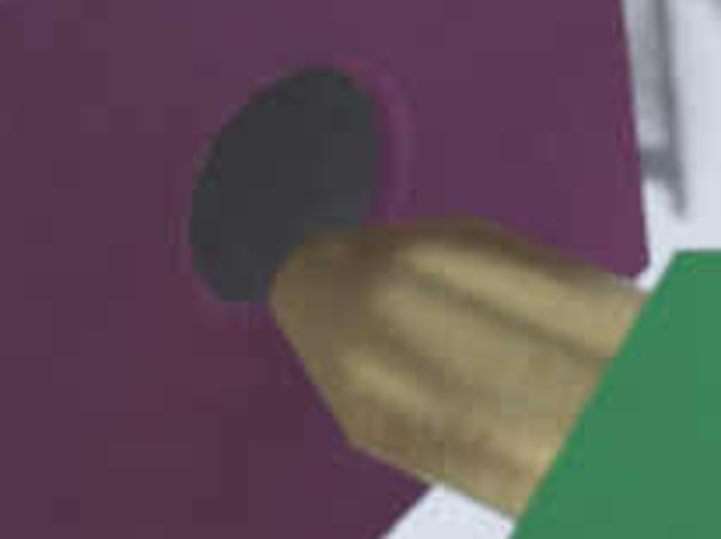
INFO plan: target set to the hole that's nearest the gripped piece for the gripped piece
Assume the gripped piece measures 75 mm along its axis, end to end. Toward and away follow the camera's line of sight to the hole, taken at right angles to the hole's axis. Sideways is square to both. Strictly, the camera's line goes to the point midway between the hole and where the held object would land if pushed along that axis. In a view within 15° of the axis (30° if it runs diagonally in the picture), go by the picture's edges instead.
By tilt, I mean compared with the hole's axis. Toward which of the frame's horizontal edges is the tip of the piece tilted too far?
Toward the top edge
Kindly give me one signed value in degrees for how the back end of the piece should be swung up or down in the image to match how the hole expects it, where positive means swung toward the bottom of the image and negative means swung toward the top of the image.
-3°
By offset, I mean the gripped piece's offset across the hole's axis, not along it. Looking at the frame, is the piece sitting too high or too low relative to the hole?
Too low
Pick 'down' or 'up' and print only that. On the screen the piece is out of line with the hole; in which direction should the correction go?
up
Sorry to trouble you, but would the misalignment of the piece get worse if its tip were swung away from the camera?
No
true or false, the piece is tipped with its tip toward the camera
true
